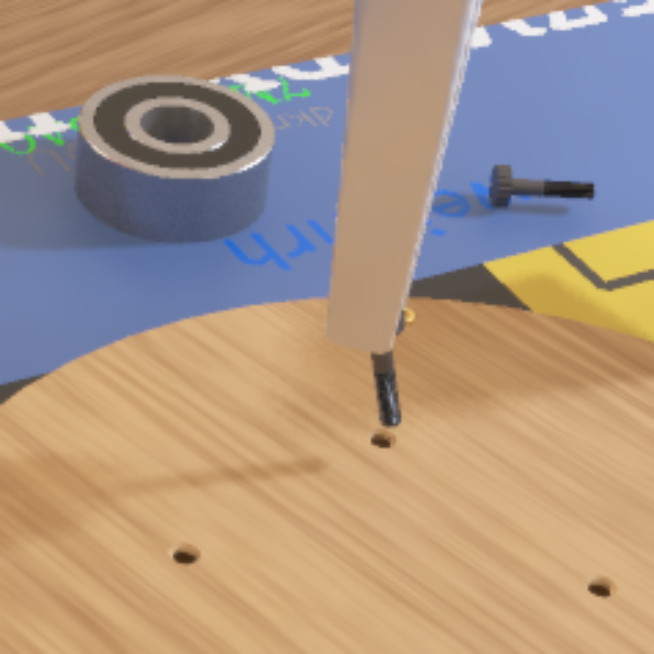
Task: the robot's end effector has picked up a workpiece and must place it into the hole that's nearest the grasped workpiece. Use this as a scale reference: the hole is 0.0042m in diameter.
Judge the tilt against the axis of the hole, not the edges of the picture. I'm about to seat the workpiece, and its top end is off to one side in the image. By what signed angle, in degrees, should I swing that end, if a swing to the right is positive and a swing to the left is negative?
15°

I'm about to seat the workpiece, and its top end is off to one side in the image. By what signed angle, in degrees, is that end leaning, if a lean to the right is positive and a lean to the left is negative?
-15°

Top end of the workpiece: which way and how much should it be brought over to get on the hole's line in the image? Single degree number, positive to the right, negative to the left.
15°

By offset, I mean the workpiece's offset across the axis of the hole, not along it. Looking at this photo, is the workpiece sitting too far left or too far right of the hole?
It's sitting too far right.

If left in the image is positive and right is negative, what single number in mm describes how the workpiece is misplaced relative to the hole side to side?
-1.1 mm

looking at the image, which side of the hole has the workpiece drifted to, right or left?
right

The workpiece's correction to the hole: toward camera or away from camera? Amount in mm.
Away from camera, 3.8 mm.
